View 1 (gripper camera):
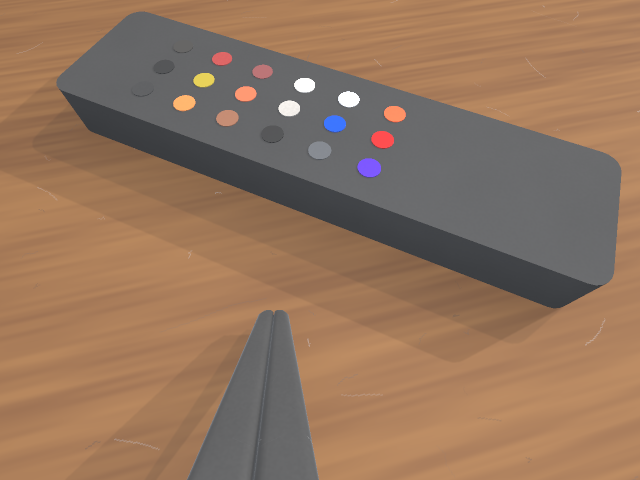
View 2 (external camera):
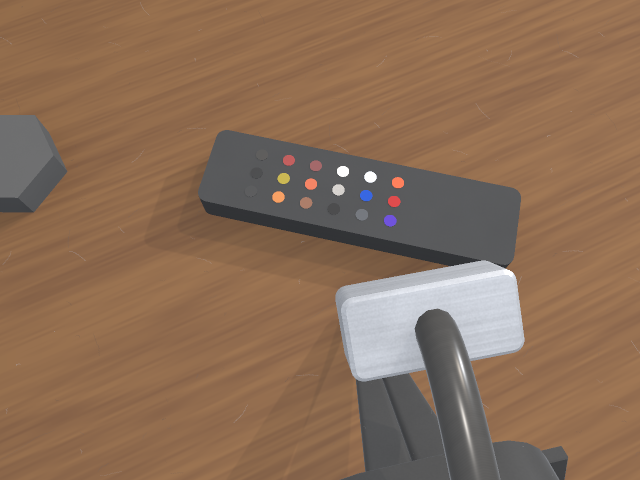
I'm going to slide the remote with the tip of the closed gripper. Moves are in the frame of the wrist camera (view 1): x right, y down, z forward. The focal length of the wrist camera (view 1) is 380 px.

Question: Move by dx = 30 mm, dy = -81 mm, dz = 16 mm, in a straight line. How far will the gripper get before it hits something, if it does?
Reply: About 37 mm

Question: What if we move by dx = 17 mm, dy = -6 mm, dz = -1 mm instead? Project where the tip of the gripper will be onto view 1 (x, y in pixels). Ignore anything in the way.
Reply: (334, 294)

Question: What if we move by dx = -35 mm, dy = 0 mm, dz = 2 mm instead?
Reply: (149, 314)
